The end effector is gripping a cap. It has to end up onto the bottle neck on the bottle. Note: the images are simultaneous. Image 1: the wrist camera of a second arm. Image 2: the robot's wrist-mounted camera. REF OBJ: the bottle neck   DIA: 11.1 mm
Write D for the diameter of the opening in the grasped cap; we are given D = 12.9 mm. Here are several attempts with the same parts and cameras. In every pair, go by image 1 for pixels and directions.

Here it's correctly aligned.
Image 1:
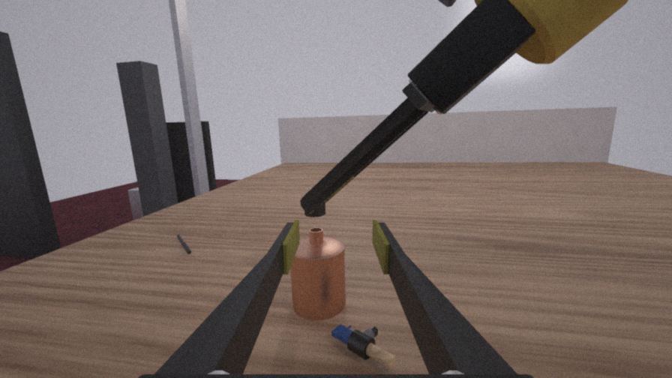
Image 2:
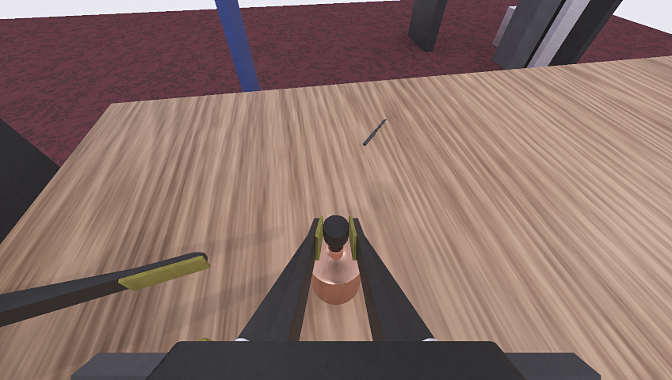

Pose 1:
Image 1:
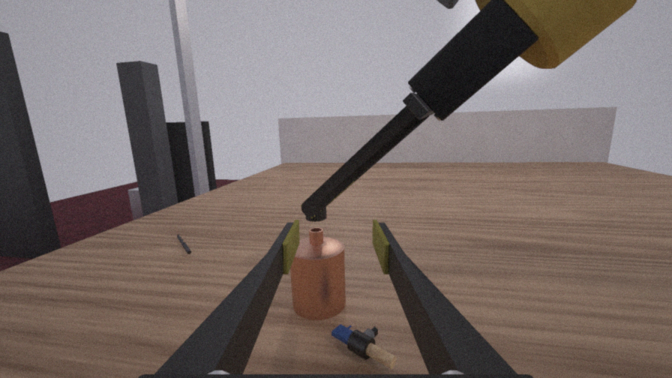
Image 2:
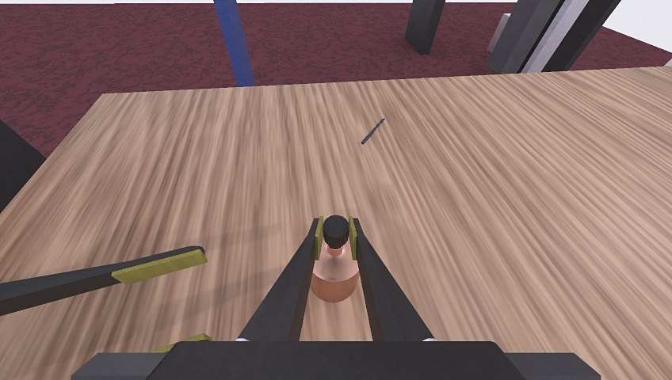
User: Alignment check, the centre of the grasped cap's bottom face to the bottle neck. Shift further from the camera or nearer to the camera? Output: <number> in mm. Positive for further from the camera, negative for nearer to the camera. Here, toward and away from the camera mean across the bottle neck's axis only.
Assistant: 0.4
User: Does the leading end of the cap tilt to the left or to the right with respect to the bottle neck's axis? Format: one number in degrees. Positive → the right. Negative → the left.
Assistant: 1

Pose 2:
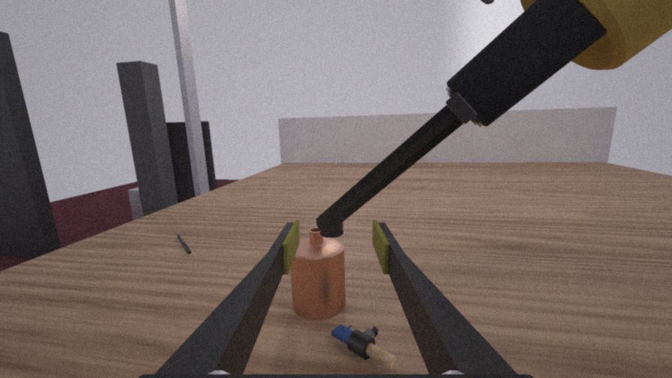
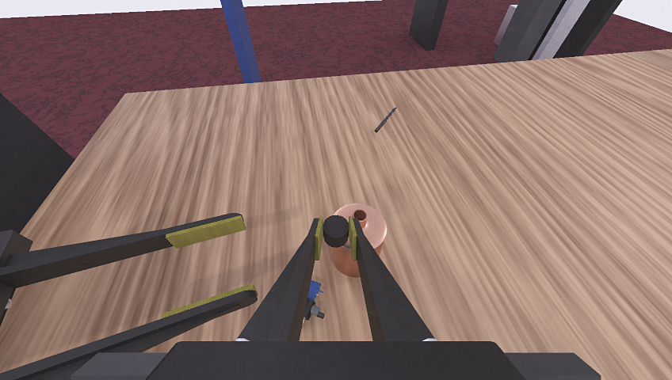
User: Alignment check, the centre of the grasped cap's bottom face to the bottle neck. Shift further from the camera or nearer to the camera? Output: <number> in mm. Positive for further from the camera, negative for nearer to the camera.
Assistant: 24.5
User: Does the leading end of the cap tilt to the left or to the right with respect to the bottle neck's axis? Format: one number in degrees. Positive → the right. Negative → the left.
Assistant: 0

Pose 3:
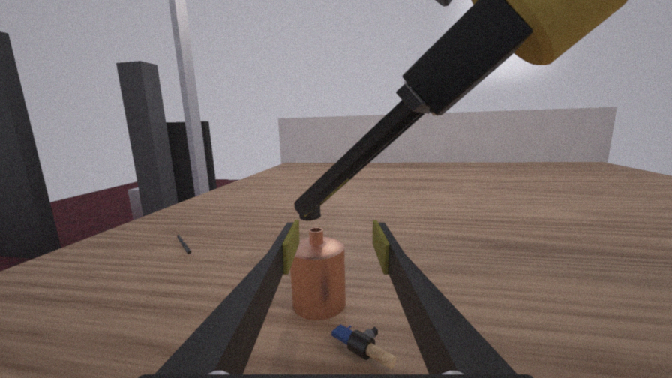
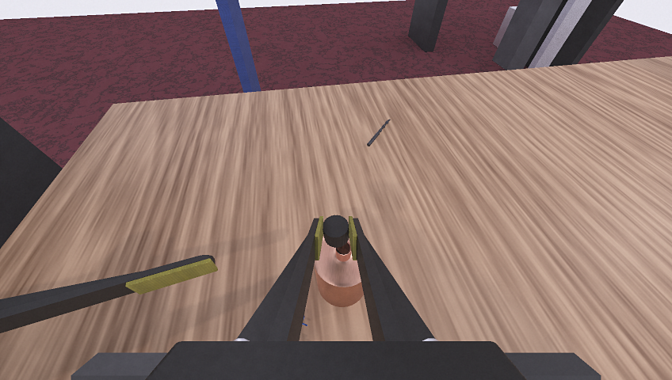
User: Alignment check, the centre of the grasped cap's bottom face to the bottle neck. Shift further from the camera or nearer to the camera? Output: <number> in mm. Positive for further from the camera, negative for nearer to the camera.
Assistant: 3.5
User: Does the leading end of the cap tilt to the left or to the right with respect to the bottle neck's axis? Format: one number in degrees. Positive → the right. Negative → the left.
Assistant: 2

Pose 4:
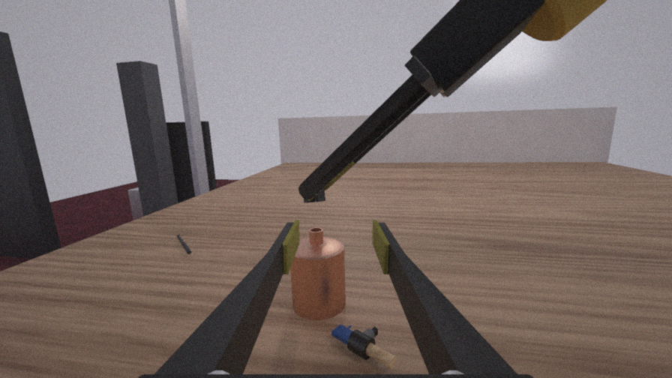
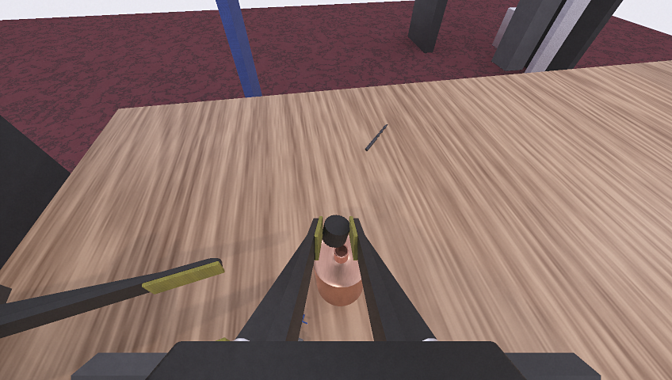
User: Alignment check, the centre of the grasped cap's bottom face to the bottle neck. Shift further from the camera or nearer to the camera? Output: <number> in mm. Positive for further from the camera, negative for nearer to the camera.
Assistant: 5.8
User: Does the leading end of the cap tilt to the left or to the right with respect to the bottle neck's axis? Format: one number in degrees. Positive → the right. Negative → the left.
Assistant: 2

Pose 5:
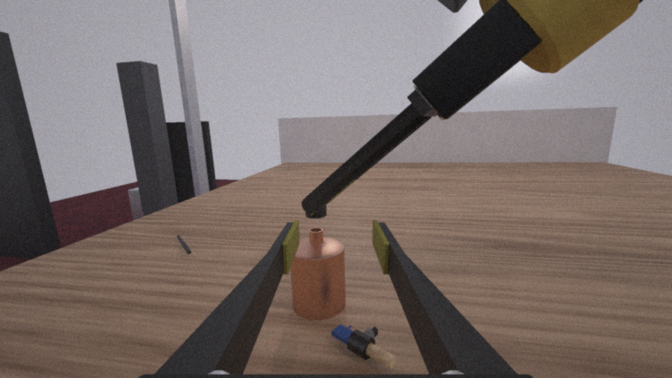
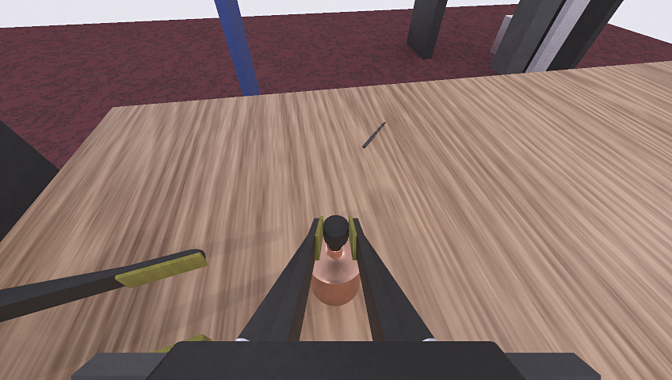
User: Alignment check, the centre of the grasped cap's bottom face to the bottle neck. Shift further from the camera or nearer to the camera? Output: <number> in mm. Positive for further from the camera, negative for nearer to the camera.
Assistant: -0.4
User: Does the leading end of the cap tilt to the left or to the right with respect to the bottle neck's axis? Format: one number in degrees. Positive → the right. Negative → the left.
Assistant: 0
